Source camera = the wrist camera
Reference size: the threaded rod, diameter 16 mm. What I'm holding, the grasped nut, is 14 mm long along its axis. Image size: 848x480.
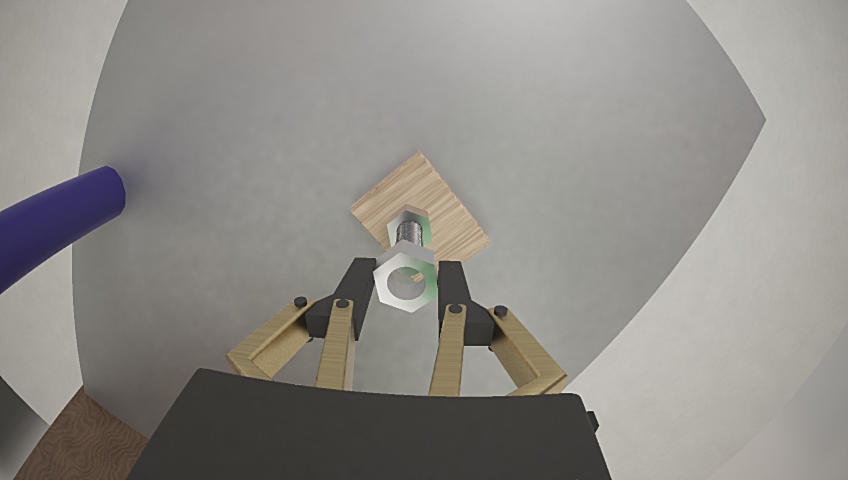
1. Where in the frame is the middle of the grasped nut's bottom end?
(408,268)

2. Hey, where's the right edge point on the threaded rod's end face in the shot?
(423,263)

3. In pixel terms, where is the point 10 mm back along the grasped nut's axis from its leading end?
(406,279)

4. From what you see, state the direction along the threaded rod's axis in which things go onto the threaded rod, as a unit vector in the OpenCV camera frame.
[-0.02, -0.39, 0.92]

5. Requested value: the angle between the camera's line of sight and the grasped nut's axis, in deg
28 degrees

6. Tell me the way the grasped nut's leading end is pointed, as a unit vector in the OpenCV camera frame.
[0.03, -0.39, 0.92]

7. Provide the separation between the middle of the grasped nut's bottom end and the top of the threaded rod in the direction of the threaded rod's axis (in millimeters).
16.9 mm

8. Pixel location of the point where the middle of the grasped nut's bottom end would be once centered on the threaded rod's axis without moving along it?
(408,279)

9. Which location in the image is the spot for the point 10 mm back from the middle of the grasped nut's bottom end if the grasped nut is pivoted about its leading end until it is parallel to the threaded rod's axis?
(408,279)

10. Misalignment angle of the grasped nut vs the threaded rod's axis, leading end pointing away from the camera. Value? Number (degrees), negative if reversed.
0

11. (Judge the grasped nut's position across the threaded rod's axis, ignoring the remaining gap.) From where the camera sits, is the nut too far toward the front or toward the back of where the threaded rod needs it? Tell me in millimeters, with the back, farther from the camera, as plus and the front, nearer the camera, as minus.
-5.8 mm

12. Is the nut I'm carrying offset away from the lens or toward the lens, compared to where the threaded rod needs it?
It's offset toward the lens.
